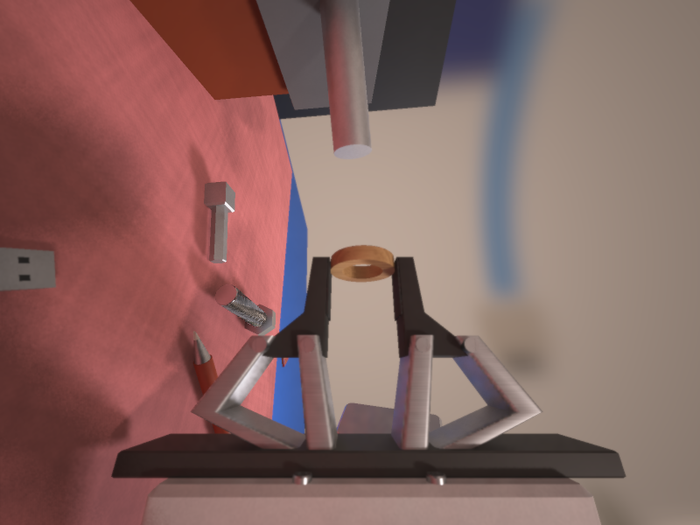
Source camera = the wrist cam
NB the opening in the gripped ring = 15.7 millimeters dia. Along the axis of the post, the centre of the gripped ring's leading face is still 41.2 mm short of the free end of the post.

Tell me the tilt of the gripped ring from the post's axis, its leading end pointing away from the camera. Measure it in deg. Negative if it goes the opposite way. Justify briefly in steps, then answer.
If it were straight, the gripped ring would be seen about 92° from end-on
It's seen about 67° from end-on
Its back end leans 92 - 67 = 25° nearer to the camera, so its leading end points further from the camera
So: +25
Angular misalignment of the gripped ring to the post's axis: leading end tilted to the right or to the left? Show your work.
Leading end at [362, 258]
10 mm back along its center line: [362, 282]
If it were straight, that would be at [364, 283]
The difference has a component of 1.7 px to the left
At about 2.58 px/mm, that's 1.7 / 2.58 = 0.7 mm
Its back end leans asin(0.7 / 10) = 4° that way, so its leading end points to the right
So: right
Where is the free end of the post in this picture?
[352, 152]
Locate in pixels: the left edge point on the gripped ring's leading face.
[331, 259]
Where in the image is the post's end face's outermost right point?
[371, 150]
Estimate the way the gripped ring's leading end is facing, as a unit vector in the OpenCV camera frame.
[0.00, -0.92, 0.39]
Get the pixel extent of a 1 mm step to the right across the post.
2.6
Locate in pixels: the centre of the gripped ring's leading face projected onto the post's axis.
[362, 258]
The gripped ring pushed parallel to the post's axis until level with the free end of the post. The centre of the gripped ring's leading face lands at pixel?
[352, 153]
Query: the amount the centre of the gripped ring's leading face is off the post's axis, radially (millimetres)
0.8 mm
